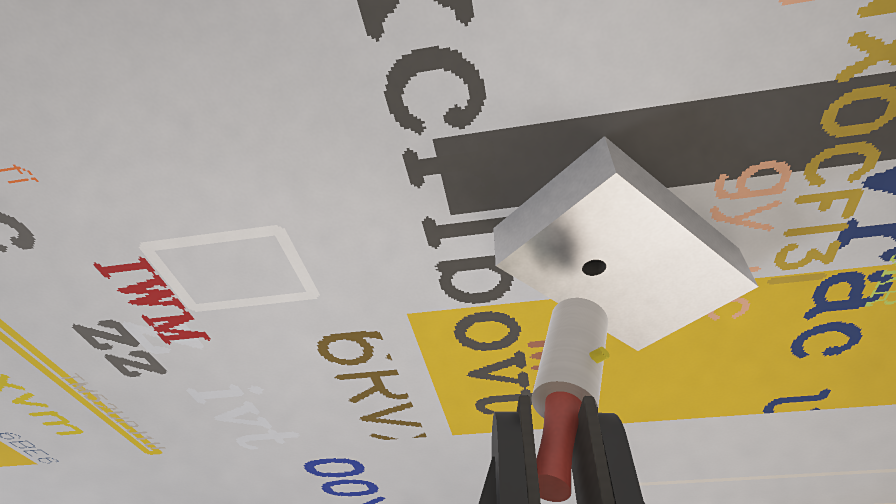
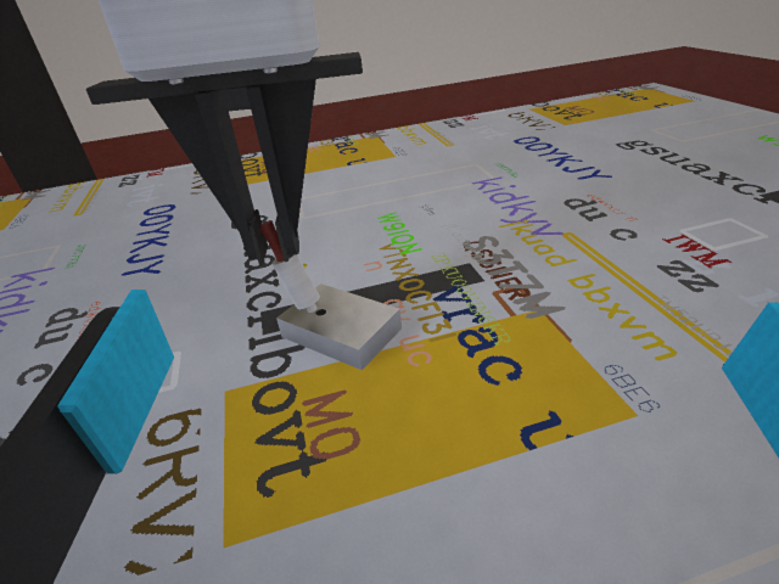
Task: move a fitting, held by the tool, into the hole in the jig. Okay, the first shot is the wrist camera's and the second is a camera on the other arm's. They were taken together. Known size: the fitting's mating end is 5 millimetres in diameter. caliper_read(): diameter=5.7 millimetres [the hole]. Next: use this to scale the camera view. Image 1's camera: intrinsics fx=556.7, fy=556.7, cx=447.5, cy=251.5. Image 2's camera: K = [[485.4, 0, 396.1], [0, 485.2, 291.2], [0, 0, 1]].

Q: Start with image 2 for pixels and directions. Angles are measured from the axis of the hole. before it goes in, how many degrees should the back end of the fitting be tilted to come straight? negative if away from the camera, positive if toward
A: +12.7°
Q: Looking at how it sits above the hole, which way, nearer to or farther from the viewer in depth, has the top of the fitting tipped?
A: Away from the viewer
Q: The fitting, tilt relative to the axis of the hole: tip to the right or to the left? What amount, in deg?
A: right, 14.7°
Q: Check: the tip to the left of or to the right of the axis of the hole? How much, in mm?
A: left, 3.7 mm
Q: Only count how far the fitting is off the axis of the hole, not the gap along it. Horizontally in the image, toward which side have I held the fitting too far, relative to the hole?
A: The left.
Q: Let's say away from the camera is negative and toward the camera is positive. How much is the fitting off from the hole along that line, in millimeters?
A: +5.7 mm
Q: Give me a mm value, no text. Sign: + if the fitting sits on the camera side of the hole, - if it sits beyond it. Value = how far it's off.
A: 5.7
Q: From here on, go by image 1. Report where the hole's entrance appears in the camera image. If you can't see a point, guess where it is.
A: [594, 267]
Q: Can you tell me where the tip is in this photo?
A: [581, 306]
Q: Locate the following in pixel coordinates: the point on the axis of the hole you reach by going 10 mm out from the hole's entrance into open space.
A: [601, 300]
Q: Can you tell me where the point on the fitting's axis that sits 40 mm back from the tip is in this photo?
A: [556, 445]
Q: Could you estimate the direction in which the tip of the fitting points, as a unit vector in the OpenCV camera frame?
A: [0.30, -0.55, 0.78]
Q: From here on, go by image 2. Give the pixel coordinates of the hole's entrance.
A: [320, 312]
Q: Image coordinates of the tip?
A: [312, 310]
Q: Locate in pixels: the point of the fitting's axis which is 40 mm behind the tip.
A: [274, 240]
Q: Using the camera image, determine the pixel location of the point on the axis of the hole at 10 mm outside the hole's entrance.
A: [317, 296]
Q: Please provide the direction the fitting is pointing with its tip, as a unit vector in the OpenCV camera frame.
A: [0.38, 0.83, 0.40]
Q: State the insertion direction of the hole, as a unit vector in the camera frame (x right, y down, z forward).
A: [0.09, 0.82, 0.56]
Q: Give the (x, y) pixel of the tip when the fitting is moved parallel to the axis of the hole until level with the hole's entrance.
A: [315, 320]
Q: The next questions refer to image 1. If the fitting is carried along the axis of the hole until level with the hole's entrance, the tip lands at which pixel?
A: [577, 285]
